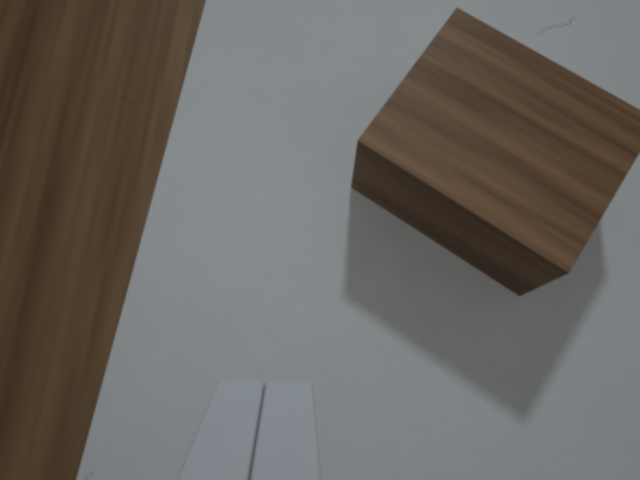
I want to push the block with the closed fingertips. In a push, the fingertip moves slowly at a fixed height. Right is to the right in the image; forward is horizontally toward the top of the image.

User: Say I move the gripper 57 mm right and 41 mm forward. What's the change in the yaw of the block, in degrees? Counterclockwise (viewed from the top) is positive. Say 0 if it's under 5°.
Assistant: 42

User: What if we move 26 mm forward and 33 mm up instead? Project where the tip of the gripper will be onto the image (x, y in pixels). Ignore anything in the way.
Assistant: (246, 214)

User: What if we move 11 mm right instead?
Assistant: (325, 409)
